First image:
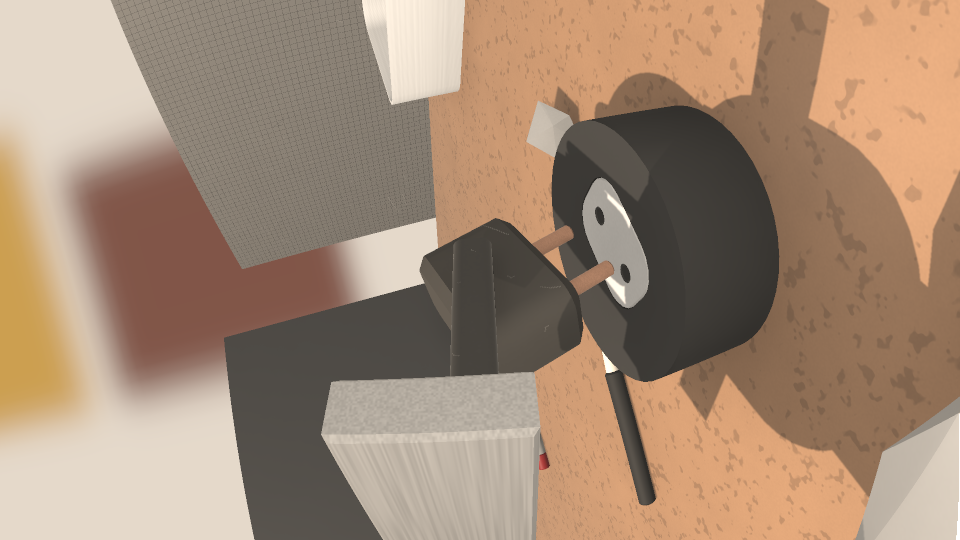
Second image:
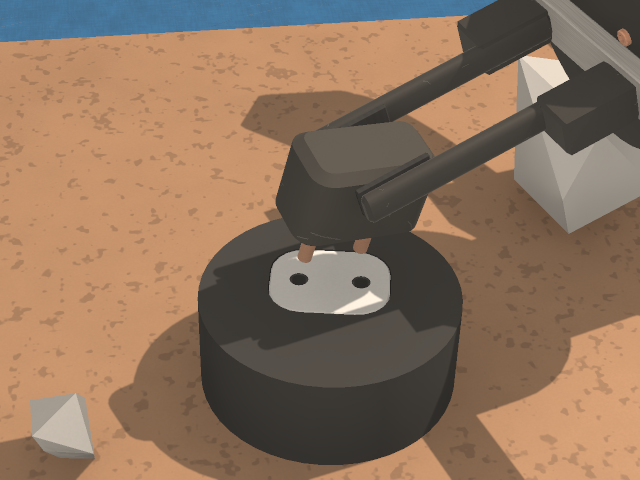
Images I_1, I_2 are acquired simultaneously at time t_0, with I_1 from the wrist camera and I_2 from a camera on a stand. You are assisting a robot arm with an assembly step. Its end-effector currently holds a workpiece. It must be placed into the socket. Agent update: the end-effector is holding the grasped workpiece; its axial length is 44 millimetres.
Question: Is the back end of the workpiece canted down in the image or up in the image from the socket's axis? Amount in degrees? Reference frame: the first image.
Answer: 13° down
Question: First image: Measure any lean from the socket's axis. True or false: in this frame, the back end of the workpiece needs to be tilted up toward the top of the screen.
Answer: True
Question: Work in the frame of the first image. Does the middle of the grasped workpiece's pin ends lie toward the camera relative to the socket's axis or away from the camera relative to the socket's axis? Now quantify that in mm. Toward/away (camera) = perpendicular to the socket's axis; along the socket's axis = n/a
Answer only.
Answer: 3 mm toward
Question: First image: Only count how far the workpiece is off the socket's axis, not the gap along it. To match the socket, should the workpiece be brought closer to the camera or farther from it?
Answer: Farther
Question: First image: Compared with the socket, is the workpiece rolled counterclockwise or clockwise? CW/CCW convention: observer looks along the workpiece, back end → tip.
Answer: Counterclockwise
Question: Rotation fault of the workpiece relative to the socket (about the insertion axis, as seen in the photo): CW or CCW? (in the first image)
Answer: CCW
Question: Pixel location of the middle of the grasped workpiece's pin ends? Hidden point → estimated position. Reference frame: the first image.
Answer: (589, 248)
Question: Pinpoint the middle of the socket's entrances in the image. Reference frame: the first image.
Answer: (612, 244)
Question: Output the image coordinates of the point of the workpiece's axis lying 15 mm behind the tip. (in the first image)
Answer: (545, 273)
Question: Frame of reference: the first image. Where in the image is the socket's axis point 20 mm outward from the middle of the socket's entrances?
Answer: (549, 261)
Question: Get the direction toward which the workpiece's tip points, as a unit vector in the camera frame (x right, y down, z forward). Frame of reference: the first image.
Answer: [0.86, -0.47, 0.19]
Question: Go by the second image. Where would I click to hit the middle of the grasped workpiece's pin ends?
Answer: (332, 254)
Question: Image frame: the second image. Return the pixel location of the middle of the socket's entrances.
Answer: (330, 280)
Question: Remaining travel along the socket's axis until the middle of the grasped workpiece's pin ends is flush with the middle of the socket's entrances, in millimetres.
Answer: 8 mm
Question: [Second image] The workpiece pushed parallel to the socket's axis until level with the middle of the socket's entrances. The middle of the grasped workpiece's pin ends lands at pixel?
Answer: (331, 275)
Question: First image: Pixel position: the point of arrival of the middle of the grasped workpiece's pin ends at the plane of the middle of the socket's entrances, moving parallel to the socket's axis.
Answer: (615, 241)
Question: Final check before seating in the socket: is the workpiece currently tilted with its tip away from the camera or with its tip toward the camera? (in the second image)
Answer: It is tilted with its tip 5° away from the camera.
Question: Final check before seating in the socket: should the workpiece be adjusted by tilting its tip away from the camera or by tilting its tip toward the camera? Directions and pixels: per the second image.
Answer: It should be adjusted by tilting its tip 5° toward the camera.
